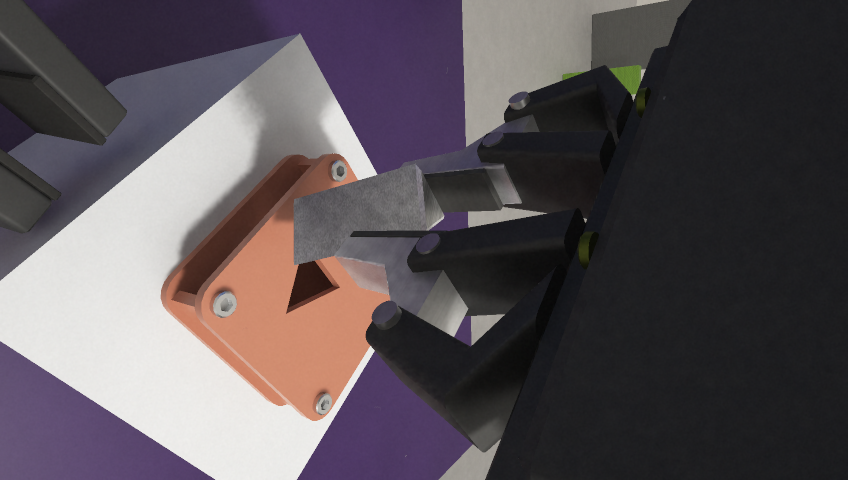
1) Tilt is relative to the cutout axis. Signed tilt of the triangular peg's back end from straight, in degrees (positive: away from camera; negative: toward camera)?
+11.3°

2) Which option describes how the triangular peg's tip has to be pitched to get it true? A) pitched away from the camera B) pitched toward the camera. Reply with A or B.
A

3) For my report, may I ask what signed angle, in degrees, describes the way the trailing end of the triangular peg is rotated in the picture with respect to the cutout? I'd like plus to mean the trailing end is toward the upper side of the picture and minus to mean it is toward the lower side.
+18.4°

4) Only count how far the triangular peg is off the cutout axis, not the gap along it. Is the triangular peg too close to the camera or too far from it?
Too close

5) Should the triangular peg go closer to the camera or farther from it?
Farther

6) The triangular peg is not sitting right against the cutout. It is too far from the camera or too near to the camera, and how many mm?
Too near to the camera, by 13.8 mm.

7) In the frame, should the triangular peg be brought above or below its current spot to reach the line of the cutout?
Below

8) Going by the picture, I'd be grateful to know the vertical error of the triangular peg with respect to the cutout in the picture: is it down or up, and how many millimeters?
Up, 10.6 mm
